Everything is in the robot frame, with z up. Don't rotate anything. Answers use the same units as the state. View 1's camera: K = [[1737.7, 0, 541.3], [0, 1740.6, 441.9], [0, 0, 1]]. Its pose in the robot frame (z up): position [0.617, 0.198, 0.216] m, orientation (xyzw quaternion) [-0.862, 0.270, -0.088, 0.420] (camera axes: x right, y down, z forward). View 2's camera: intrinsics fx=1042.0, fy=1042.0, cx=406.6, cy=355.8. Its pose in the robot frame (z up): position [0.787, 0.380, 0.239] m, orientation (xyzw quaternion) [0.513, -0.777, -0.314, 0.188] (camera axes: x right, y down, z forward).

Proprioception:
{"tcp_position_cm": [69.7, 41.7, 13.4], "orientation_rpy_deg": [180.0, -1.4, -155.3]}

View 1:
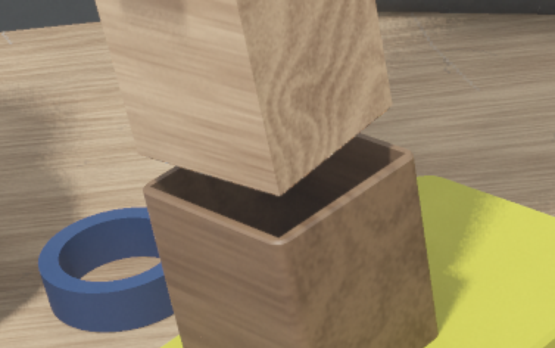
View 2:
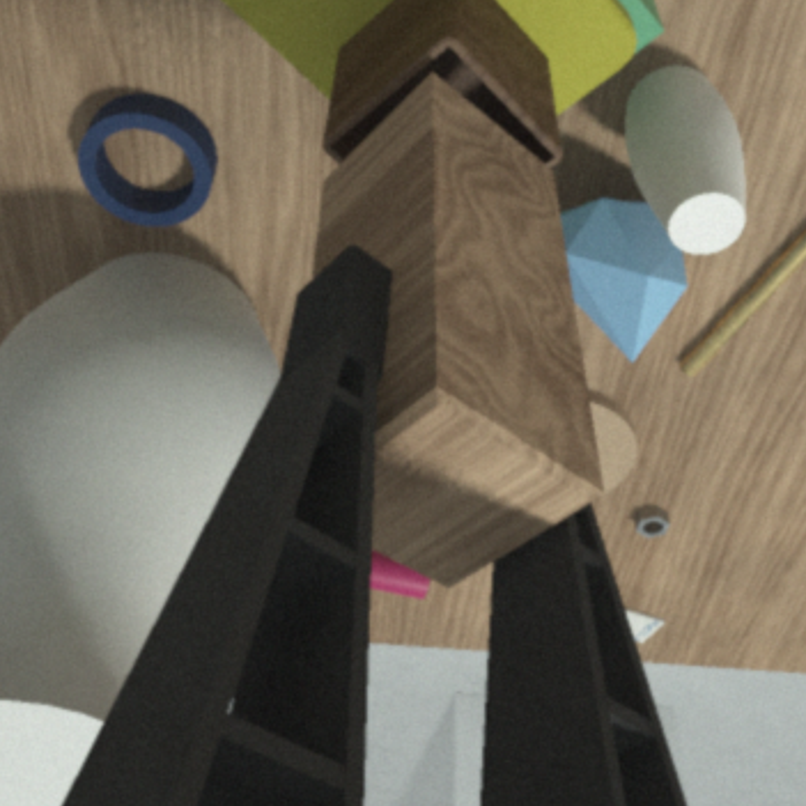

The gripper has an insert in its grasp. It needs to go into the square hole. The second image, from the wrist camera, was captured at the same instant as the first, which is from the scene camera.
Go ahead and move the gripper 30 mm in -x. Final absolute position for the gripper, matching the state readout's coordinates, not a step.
[66.7, 41.7, 13.4]
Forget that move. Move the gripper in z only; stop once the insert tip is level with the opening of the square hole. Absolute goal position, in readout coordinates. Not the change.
[69.7, 41.7, 12.9]
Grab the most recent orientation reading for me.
[180.0, -1.4, -155.3]
